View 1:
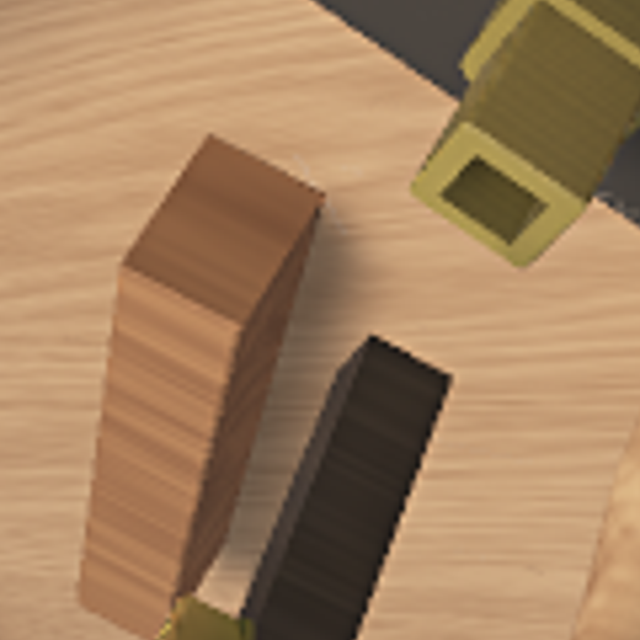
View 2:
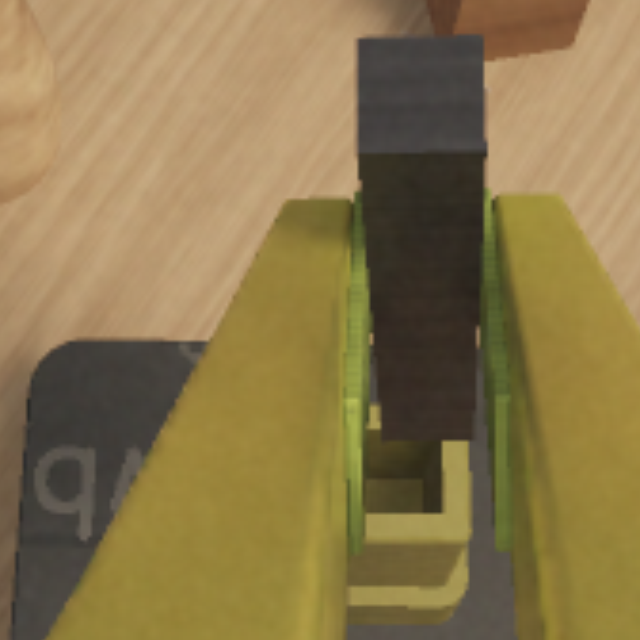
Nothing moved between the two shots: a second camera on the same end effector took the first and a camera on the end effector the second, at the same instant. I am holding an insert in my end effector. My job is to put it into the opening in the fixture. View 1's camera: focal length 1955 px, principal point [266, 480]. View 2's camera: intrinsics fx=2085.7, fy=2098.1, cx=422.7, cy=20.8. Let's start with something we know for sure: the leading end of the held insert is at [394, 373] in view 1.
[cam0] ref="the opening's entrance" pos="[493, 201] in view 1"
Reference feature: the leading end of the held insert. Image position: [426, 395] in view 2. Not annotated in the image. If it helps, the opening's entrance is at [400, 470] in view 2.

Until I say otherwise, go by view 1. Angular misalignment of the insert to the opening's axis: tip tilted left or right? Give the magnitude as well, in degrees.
7 deg left
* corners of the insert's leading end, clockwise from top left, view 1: [371, 333], [453, 376], [416, 412], [337, 370]
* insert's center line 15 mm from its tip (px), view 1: [340, 513]
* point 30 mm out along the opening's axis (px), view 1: [354, 443]
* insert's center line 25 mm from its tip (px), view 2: [424, 297]
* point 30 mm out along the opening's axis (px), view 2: [438, 365]
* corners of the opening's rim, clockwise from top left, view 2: [357, 428], [441, 430], [443, 513], [358, 512]
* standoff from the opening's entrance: 22 mm
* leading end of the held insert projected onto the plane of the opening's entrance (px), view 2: [400, 469]
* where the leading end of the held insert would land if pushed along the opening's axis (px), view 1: [493, 201]
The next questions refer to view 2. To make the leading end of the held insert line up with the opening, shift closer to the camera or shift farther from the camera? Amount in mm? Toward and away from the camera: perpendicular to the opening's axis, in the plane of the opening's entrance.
0 mm
